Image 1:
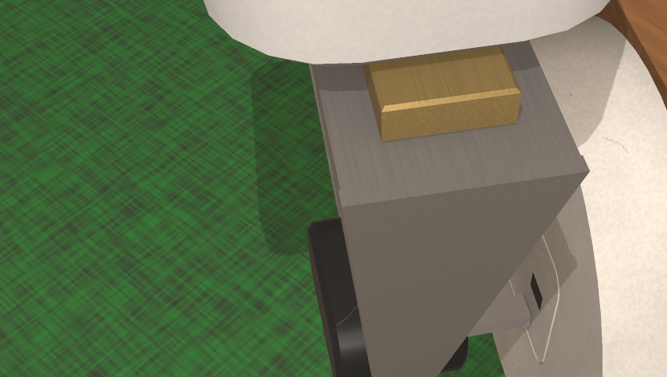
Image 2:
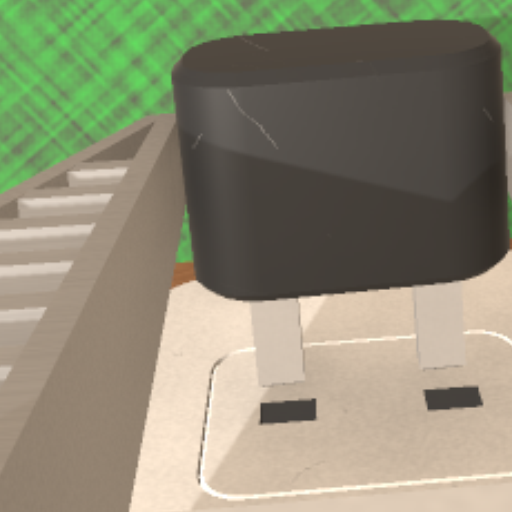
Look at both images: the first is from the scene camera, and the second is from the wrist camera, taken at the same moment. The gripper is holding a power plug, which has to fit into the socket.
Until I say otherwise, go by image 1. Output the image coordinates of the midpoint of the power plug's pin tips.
(513, 271)
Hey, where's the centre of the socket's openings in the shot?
(522, 253)
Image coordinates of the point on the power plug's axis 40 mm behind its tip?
(348, 300)
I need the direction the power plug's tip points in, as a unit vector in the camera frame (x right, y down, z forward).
[0.98, -0.16, 0.09]
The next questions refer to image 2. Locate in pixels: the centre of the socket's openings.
(371, 404)
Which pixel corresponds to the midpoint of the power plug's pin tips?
(362, 370)
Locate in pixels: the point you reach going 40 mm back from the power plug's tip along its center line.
(339, 92)
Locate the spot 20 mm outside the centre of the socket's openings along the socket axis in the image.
(364, 266)
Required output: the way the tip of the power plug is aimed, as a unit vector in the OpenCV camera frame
[0.07, 0.97, 0.25]
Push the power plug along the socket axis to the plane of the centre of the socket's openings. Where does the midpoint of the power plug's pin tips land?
(362, 382)
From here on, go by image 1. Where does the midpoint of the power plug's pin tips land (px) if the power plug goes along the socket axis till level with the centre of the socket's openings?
(520, 270)
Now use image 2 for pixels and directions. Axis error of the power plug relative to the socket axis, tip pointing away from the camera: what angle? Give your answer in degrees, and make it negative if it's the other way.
0
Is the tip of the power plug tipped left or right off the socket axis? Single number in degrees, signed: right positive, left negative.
+1
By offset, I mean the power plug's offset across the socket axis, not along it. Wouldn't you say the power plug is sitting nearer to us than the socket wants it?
No
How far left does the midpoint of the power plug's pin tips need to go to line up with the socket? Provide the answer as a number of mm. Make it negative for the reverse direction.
-1.0
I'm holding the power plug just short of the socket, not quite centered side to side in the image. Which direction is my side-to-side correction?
Rightward.
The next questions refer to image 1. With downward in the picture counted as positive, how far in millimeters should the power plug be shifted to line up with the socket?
-3.9 mm
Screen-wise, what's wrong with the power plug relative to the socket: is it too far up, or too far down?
It's too far down on the screen.
